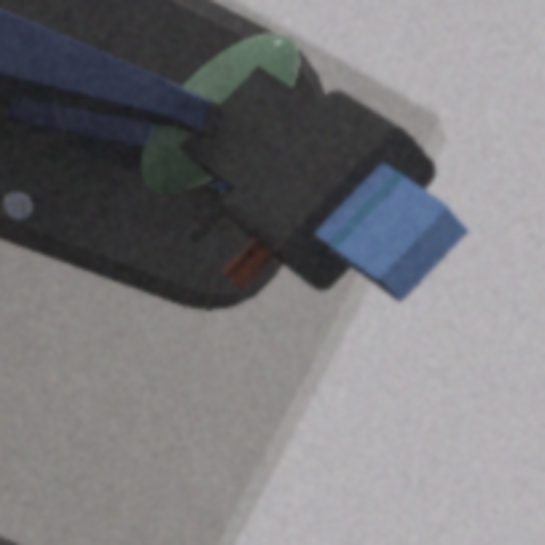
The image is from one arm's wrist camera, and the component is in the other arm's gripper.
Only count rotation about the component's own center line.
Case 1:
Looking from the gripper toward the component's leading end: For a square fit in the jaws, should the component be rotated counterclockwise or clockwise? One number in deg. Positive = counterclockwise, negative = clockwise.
-21
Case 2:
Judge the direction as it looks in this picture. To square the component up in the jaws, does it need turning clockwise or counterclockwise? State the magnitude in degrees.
Counterclockwise, 21 deg
